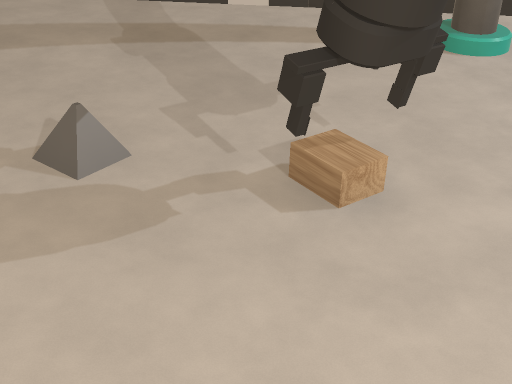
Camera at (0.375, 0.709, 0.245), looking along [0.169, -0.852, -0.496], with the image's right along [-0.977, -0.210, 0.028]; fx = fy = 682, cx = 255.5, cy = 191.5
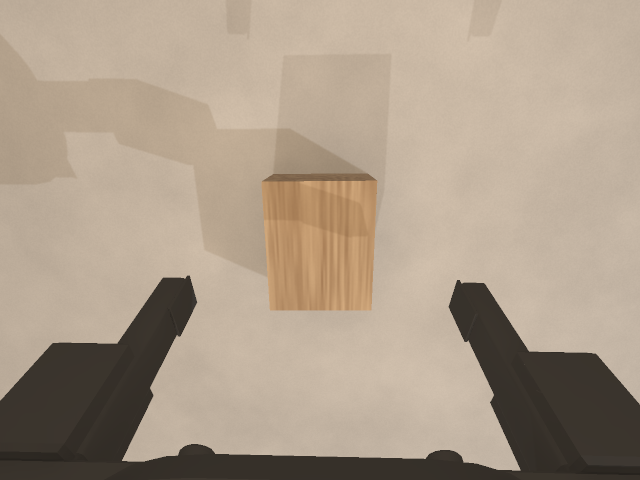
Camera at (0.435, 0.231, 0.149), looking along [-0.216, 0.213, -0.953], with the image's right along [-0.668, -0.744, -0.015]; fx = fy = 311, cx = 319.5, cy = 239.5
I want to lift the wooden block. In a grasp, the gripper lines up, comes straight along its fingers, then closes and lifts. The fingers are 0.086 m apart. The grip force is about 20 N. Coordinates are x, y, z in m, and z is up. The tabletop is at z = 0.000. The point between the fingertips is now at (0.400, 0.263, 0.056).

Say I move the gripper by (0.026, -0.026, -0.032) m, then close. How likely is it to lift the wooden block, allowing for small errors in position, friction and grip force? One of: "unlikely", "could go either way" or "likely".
could go either way

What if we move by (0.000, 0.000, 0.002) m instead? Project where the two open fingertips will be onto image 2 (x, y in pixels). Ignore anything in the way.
(191, 291) and (454, 296)

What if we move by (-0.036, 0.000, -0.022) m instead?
(278, 323) and (482, 327)
